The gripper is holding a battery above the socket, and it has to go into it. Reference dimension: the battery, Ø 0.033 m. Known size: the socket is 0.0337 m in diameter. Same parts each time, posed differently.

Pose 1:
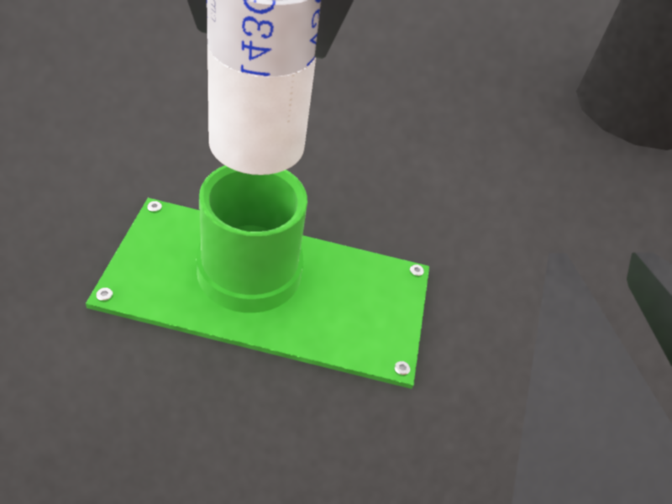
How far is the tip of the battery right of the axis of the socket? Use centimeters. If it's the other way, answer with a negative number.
0.00
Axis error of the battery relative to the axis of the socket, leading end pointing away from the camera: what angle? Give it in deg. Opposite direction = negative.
0.0

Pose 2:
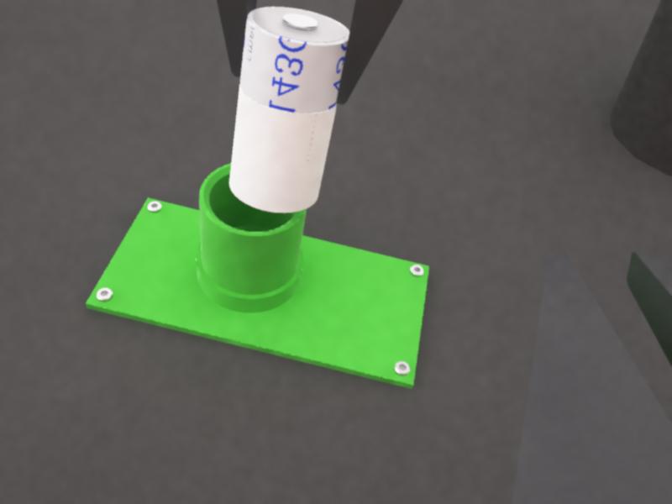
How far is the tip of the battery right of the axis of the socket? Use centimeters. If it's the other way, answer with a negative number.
0.73
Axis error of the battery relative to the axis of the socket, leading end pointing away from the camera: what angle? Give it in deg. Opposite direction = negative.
-11.9

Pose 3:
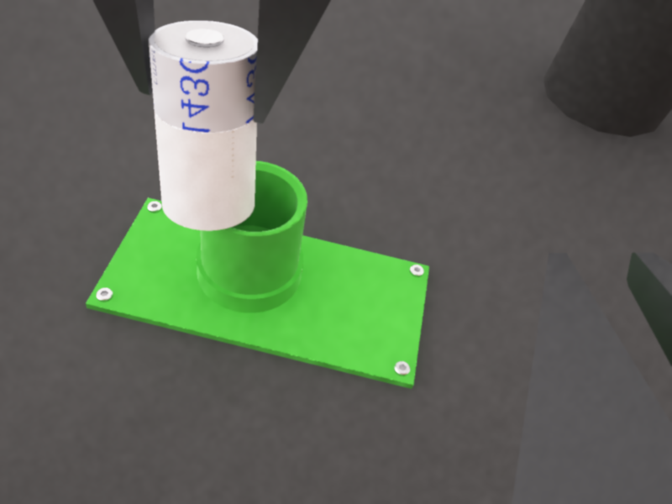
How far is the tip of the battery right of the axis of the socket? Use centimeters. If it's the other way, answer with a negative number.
-1.65
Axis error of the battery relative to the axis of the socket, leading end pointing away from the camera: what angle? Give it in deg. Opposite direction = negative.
-9.3

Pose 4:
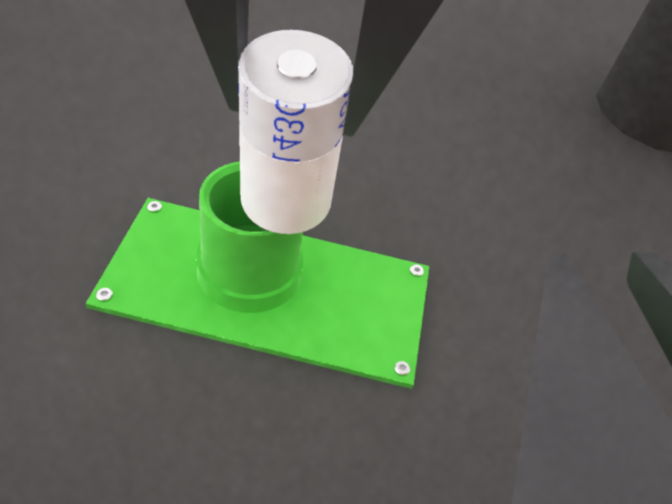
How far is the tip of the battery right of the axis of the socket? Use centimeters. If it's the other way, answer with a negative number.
1.20
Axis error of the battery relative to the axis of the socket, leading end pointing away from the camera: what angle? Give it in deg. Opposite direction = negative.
7.9

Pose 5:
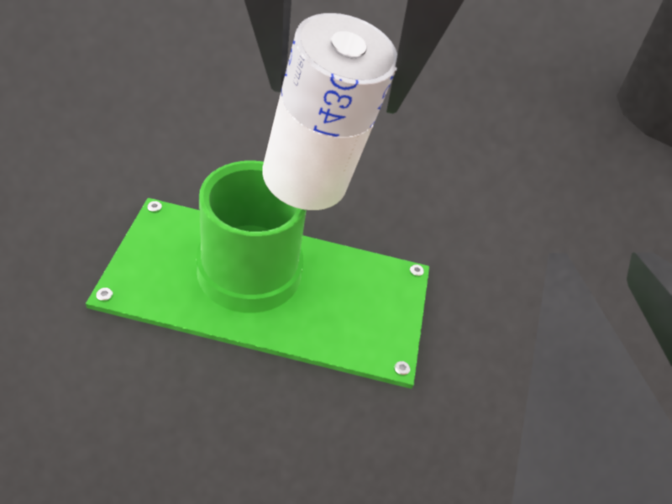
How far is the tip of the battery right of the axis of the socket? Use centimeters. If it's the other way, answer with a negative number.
1.86
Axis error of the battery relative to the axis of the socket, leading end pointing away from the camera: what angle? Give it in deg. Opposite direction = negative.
5.4

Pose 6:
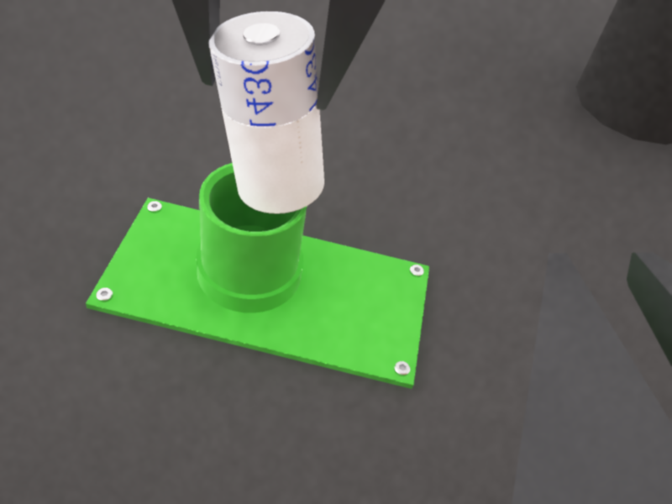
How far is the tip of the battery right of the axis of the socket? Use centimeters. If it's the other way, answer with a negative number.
0.99
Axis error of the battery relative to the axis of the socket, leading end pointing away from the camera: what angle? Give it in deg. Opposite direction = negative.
-1.8

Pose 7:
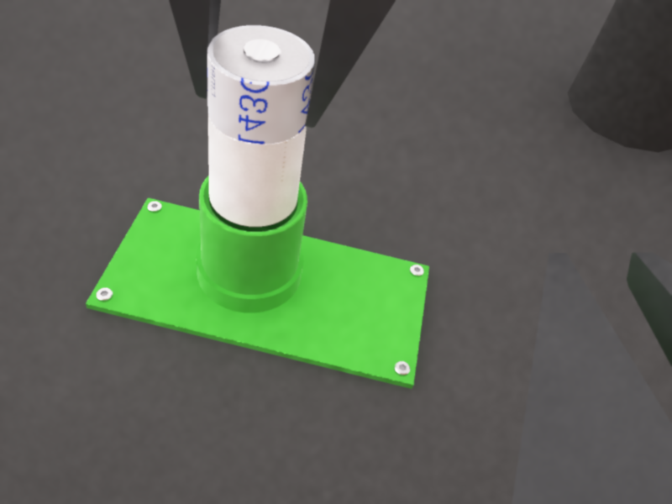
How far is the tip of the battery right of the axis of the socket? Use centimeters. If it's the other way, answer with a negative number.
-0.01
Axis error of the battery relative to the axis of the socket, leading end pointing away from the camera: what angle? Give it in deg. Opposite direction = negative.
-0.2
